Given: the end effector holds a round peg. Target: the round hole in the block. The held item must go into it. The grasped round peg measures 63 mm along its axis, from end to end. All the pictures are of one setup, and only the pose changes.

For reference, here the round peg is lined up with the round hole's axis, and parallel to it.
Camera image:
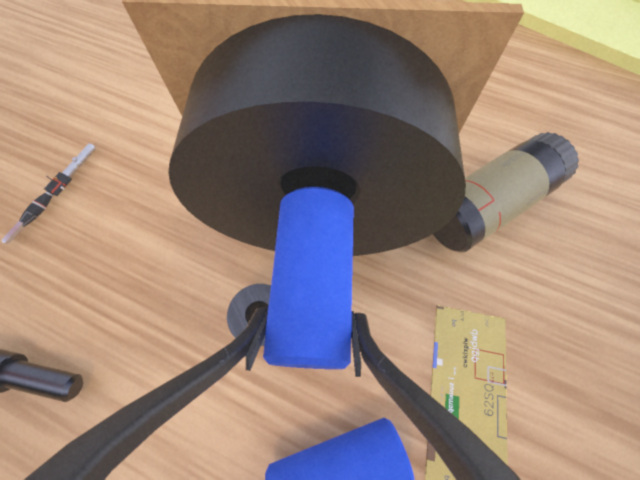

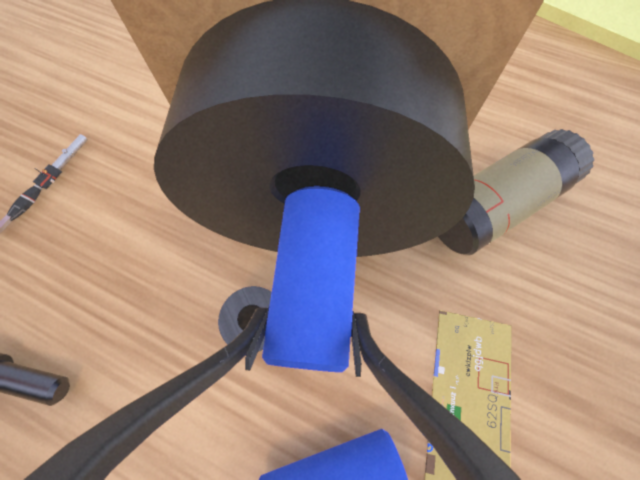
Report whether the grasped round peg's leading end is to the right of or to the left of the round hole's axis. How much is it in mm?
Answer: 3.5 mm right
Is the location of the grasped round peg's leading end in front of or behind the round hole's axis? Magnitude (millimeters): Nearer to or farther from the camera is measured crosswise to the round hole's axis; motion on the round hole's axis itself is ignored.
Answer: 5.6 mm behind
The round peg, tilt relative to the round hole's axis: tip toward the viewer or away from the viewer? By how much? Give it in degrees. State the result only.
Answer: 2 degrees toward

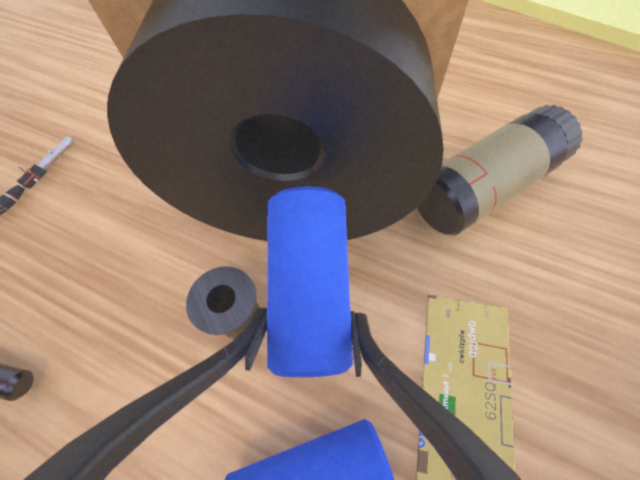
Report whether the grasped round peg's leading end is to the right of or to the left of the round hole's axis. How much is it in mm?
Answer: 13.1 mm right
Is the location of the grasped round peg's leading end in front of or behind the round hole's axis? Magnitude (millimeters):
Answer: 10.8 mm behind
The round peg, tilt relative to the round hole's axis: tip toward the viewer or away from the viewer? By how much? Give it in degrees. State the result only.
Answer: 13 degrees toward

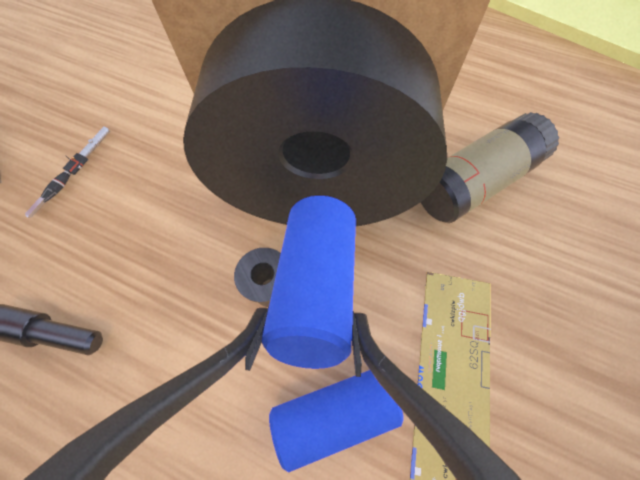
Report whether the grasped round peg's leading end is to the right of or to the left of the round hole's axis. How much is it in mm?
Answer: 4.8 mm right
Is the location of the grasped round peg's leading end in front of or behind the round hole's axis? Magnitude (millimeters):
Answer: 5.6 mm behind
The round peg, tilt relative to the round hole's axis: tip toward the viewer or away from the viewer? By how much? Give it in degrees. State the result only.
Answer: 18 degrees away

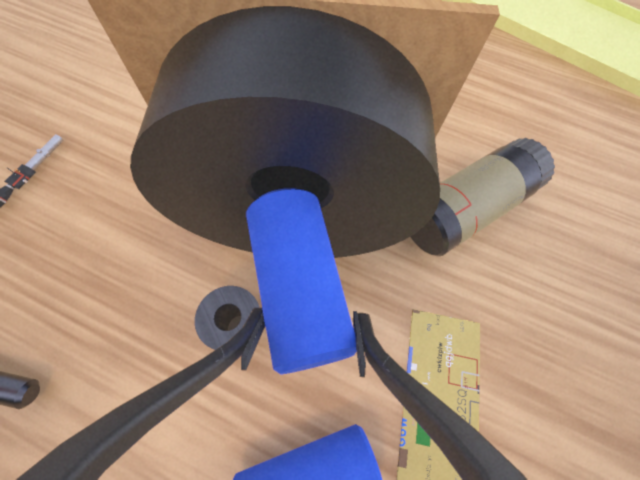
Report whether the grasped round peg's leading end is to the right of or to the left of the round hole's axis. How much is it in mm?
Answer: 2.5 mm left
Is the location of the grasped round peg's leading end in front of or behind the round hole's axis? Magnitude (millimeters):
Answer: 4.9 mm behind
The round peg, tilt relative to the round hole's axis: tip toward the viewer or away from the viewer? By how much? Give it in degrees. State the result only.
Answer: 3 degrees away
